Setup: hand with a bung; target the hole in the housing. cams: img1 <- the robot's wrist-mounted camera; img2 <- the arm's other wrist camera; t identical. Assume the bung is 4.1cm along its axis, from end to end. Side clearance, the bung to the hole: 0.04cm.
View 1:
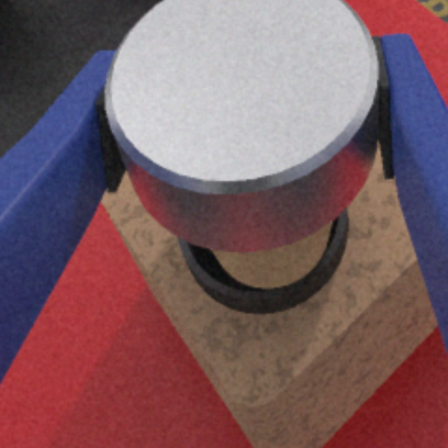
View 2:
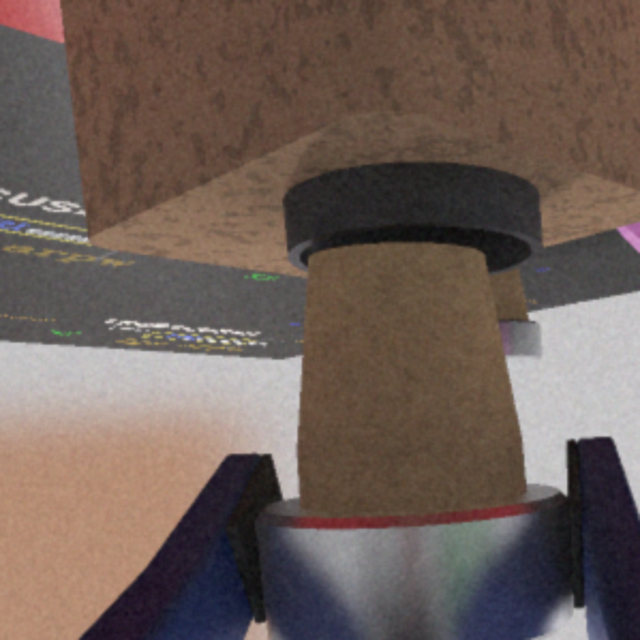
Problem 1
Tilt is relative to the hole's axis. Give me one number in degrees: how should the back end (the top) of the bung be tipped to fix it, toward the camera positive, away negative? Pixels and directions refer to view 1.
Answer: +4°
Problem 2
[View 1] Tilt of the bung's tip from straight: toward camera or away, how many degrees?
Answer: Toward, 4°
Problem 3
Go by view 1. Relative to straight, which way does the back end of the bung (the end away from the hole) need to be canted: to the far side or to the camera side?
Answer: Camera side
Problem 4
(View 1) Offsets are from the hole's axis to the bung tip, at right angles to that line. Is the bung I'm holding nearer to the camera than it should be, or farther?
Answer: It's nearer than it should be.
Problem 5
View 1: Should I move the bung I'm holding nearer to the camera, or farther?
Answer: I should move it farther.
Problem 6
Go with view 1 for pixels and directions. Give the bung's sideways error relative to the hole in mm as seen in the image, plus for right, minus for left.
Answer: +0.7 mm
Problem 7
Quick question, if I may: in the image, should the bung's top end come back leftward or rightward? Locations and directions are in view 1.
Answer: It should come back 2° leftward.
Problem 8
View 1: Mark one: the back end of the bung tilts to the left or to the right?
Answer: right
